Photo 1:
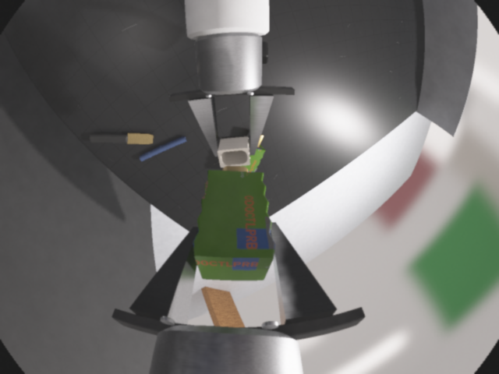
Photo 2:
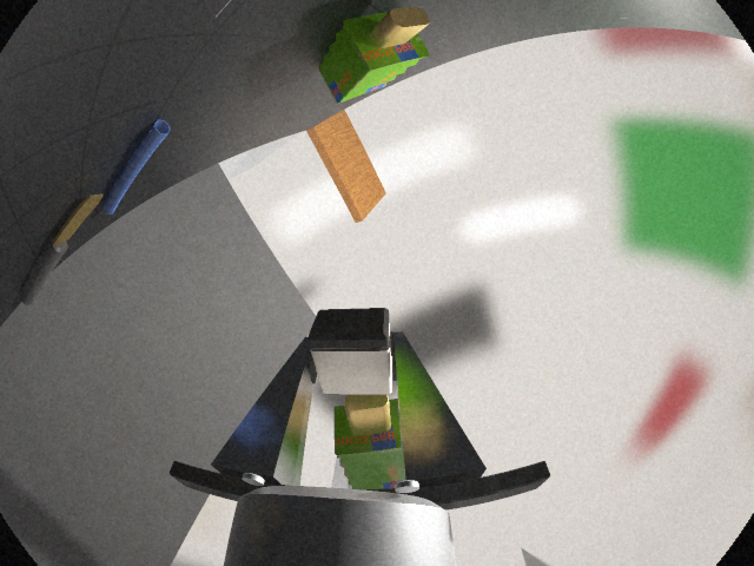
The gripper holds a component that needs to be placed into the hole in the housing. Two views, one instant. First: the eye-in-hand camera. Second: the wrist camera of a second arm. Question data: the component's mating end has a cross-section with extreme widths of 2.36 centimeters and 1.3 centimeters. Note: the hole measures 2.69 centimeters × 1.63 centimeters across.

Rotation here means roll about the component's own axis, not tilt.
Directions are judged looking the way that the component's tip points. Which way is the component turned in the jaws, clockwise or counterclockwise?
Clockwise
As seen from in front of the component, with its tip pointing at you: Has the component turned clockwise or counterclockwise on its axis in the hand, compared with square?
Counterclockwise
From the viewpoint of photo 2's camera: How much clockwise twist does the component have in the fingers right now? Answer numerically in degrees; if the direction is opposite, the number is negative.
-9
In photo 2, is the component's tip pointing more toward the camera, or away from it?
Toward
